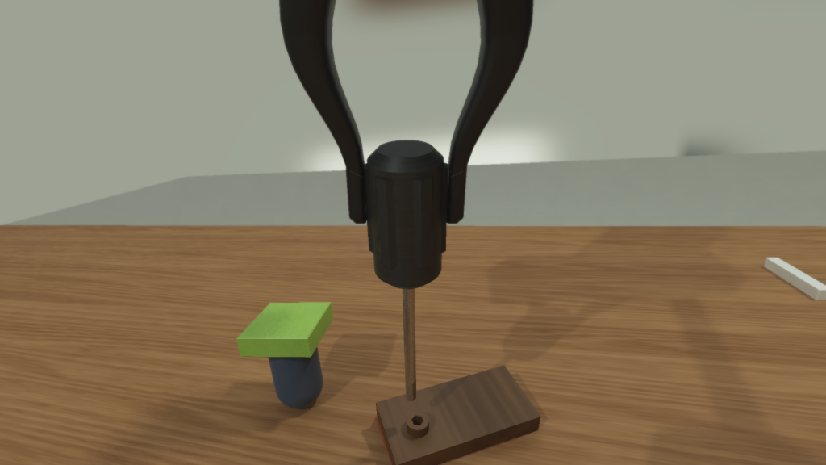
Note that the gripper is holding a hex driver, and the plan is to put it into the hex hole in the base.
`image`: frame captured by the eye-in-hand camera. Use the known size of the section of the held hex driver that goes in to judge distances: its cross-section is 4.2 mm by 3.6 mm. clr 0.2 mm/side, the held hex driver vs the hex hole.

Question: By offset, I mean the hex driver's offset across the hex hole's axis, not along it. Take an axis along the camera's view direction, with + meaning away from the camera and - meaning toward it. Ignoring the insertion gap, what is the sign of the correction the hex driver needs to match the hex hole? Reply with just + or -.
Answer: -
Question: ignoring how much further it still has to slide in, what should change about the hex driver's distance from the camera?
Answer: make it closer
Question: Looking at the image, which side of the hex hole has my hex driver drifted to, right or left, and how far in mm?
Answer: Left, 2 mm
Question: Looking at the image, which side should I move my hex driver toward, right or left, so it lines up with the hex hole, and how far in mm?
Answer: Right, 2 mm
